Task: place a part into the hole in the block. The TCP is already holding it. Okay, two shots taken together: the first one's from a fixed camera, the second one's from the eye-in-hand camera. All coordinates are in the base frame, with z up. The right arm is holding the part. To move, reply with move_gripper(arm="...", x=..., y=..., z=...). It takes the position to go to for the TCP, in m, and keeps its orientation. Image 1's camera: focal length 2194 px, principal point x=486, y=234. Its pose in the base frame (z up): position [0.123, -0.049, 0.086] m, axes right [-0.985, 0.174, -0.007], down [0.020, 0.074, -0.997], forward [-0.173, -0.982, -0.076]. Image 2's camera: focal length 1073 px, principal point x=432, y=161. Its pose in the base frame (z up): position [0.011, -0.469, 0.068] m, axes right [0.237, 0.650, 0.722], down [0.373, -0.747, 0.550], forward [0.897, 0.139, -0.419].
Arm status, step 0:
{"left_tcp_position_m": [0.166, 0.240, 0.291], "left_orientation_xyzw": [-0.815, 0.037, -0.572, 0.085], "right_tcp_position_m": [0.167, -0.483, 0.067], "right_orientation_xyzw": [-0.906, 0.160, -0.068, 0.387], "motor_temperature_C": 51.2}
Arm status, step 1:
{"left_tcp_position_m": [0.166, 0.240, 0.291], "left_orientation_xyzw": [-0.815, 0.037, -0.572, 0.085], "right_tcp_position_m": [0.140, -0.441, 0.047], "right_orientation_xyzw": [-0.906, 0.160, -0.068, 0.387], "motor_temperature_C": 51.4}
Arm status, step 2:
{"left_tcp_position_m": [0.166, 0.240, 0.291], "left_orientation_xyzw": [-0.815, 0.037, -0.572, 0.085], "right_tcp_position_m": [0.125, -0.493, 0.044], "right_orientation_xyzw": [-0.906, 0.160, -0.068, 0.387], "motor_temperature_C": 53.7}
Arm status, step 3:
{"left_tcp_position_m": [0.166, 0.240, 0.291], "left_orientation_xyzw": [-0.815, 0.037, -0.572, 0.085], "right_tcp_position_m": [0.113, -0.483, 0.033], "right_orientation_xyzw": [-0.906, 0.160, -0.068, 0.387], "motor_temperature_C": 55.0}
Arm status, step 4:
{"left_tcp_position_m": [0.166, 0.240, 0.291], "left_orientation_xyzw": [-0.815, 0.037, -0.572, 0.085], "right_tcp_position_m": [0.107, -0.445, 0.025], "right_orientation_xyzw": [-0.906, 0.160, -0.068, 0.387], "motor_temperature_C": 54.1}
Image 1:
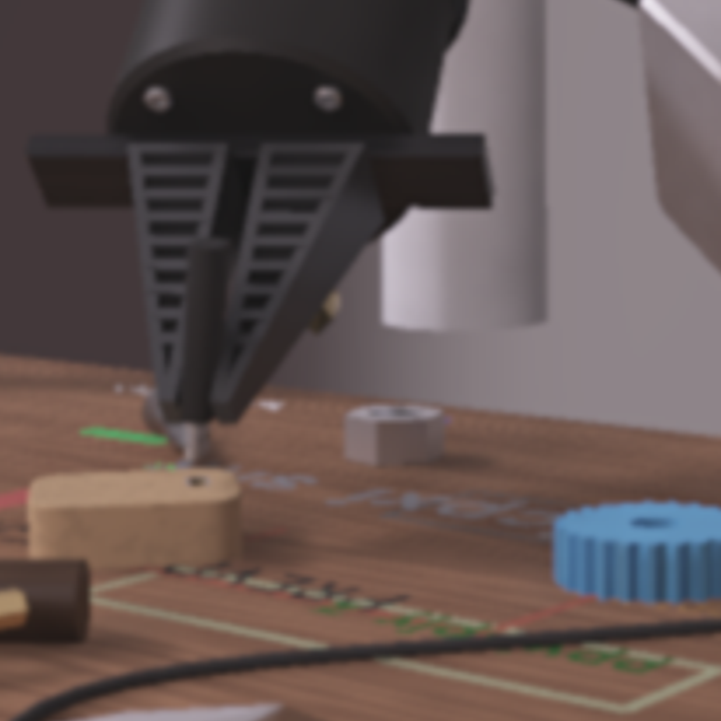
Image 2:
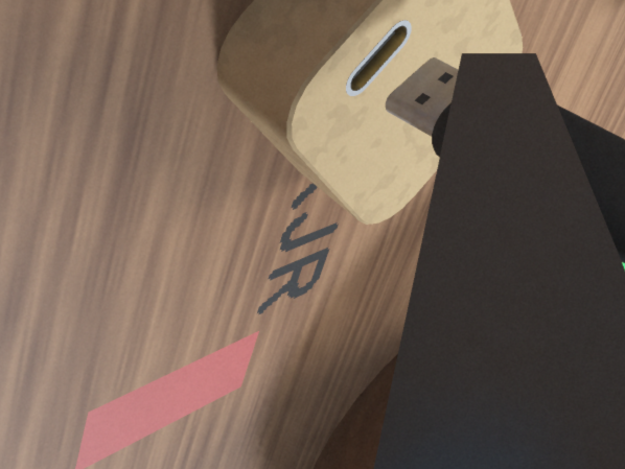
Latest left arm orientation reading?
[-0.815, 0.037, -0.572, 0.085]
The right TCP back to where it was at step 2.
move_gripper(arm="right", x=0.125, y=-0.493, z=0.044)
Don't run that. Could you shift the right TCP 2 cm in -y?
move_gripper(arm="right", x=0.107, y=-0.465, z=0.025)
